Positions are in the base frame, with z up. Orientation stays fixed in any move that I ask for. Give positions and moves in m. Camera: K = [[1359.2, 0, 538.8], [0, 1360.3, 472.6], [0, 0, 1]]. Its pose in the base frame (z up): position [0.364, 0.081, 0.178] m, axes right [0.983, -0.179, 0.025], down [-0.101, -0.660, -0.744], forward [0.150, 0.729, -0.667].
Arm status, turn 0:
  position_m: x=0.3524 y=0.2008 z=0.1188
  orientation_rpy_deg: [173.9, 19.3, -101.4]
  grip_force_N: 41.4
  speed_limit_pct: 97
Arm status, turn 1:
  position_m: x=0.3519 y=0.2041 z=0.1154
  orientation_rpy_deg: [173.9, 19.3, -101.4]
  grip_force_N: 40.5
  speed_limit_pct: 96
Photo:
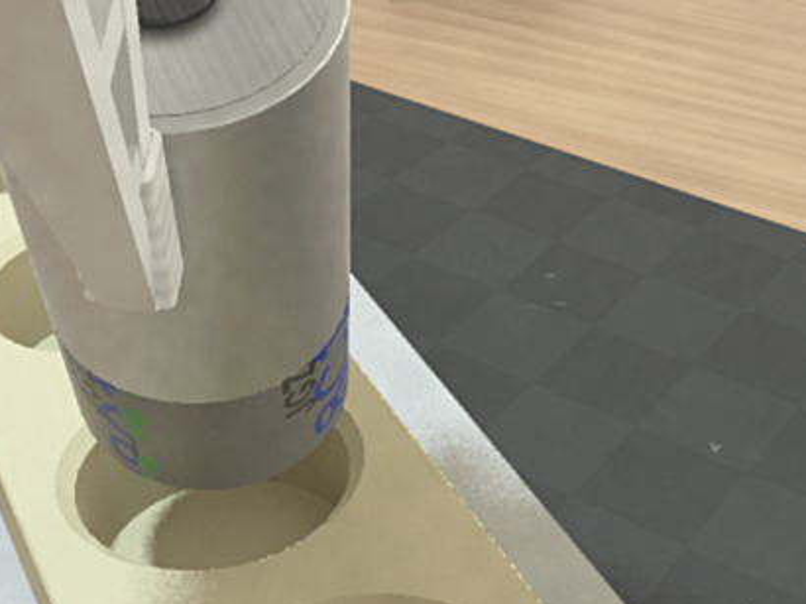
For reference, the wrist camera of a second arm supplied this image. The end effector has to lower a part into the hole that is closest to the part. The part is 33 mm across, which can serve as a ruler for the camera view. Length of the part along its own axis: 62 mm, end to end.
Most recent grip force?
40.5 N
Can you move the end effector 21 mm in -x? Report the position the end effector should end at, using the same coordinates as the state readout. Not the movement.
x=0.3309 y=0.2041 z=0.1154
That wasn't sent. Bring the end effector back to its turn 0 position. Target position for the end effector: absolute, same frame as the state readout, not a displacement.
x=0.3524 y=0.2008 z=0.1188
